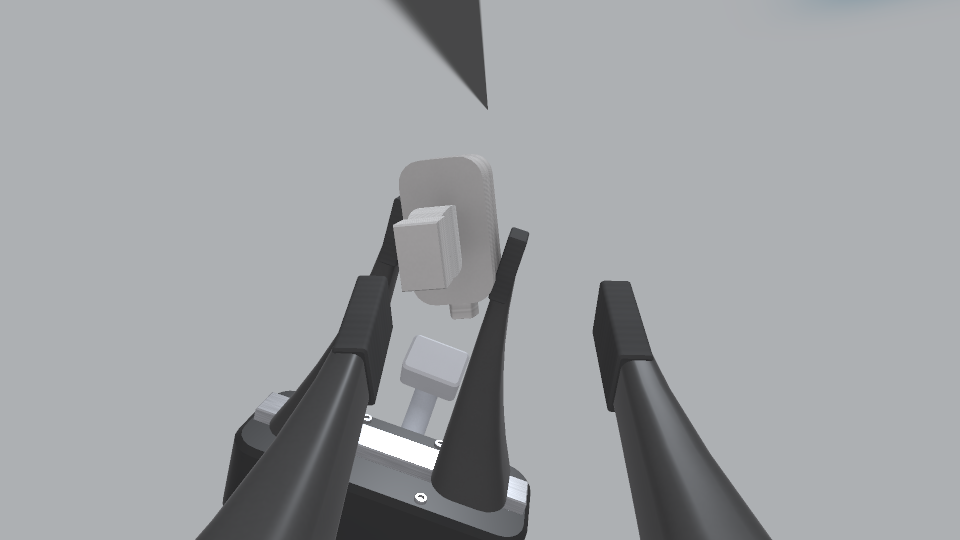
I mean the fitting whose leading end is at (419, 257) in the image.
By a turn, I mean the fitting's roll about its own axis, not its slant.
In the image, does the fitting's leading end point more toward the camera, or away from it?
Toward
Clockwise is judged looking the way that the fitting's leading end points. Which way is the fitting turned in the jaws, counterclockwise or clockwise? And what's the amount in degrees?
Clockwise, 23.7°
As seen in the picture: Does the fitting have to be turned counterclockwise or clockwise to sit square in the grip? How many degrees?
Clockwise, 23.7°
